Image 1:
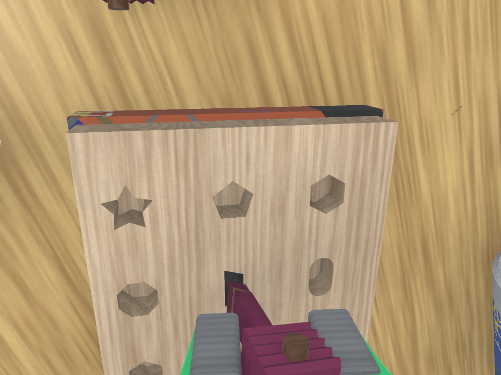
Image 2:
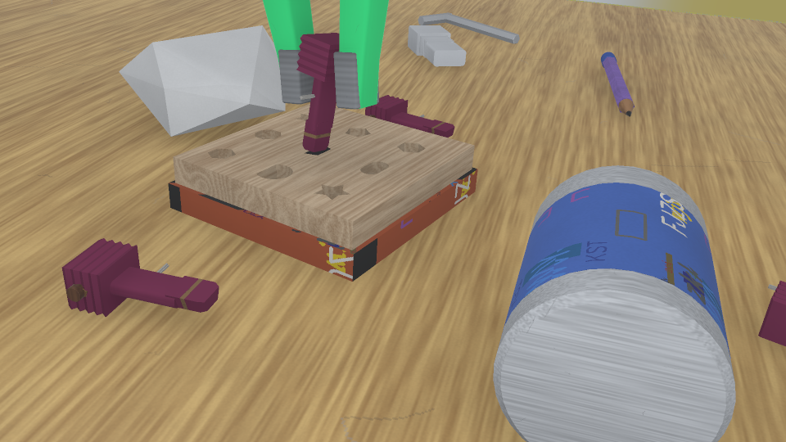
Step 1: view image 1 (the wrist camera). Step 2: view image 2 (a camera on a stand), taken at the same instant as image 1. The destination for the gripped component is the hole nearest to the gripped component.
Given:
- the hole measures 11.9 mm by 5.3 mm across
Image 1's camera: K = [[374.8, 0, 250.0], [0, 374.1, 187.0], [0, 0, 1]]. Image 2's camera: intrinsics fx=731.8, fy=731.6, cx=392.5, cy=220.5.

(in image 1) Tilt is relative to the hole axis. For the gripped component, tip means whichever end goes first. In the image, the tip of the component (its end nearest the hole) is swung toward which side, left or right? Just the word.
left
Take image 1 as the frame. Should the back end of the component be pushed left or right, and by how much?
Left, 7°
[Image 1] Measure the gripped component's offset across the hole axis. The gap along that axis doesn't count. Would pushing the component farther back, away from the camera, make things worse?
Yes
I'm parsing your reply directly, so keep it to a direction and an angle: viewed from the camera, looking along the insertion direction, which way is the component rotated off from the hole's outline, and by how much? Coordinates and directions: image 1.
clockwise 7°
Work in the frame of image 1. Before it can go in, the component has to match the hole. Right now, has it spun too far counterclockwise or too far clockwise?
clockwise
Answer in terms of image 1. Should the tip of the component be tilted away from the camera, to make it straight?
No
